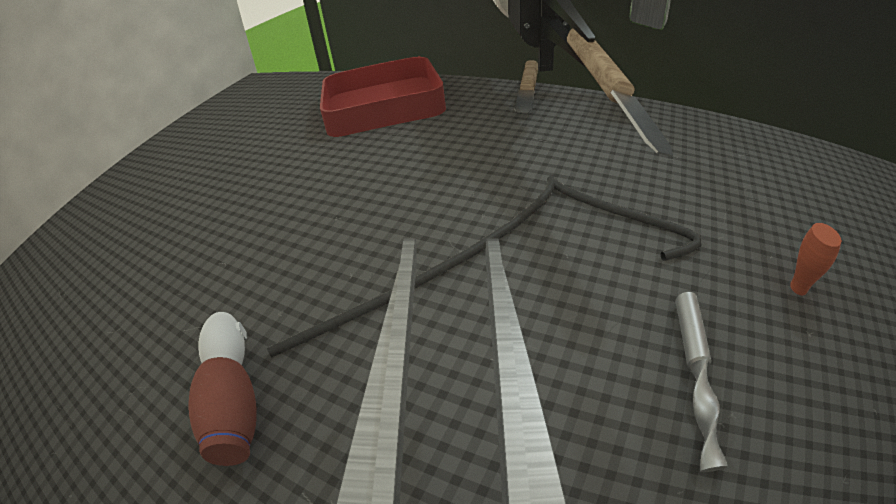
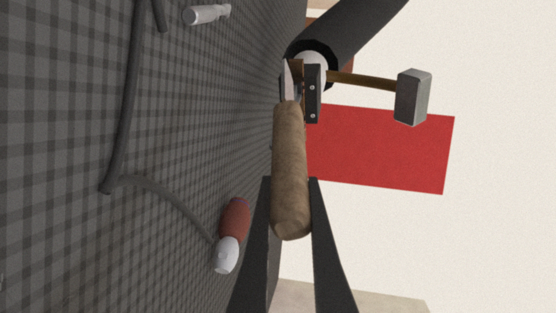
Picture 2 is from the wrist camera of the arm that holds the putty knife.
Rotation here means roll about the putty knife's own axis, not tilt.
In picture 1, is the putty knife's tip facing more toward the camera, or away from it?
Toward
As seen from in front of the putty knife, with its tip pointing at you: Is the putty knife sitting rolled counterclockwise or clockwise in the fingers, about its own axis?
Clockwise
